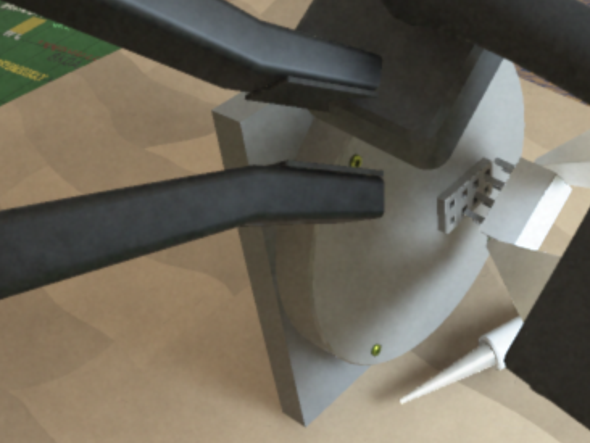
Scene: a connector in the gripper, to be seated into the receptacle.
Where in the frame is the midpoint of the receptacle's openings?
[470, 197]
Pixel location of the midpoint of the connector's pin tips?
[485, 189]
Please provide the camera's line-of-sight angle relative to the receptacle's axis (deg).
63°
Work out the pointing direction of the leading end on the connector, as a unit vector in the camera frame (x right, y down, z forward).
[-0.68, -0.38, 0.62]
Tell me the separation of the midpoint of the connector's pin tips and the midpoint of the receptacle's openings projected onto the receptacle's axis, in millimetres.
2.6 mm
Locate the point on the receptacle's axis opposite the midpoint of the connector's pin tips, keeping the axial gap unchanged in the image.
[475, 199]
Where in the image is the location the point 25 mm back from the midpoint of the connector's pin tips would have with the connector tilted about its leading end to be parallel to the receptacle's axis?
[538, 211]
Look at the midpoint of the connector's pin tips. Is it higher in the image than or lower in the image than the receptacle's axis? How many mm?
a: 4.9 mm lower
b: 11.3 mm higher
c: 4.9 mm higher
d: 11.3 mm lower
c
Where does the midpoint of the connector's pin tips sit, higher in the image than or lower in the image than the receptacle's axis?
higher
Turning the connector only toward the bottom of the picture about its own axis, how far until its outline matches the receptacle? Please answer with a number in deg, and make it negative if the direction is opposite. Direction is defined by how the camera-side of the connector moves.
-38
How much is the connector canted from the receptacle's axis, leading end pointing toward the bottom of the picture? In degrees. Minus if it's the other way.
-3
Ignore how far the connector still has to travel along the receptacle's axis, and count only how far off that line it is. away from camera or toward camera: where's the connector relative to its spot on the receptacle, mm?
away from camera, 4.9 mm
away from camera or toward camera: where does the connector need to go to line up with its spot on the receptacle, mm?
toward camera, 4.9 mm
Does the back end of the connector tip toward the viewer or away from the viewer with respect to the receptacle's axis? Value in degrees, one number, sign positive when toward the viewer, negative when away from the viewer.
7
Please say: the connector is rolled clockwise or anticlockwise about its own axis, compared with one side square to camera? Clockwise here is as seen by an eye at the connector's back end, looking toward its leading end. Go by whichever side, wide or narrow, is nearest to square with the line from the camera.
clockwise
